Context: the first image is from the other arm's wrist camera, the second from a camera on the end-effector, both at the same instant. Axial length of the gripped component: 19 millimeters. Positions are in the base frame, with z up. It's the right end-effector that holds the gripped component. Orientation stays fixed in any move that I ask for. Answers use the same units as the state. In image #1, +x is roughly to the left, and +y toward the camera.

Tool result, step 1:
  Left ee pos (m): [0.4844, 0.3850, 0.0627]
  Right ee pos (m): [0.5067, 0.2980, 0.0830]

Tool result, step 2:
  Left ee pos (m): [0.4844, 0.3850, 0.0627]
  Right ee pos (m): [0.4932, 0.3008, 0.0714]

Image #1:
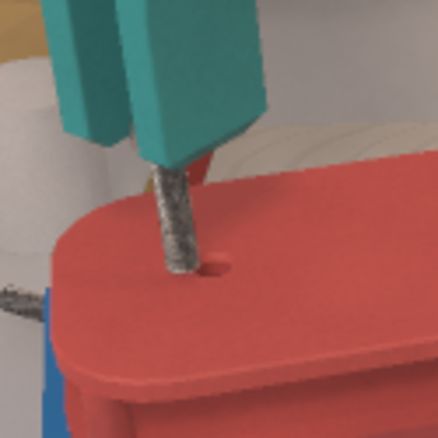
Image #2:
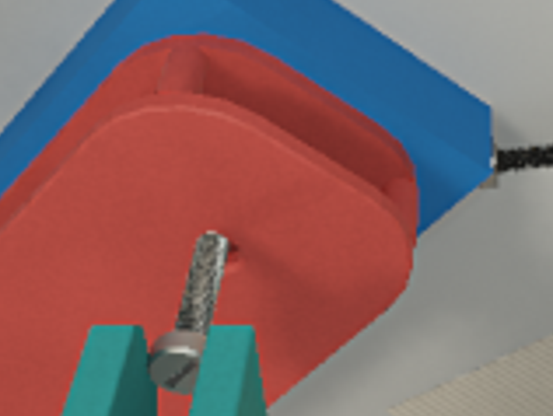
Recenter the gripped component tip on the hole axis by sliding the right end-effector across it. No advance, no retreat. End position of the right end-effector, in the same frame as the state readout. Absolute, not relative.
[0.4896, 0.2974, 0.0714]
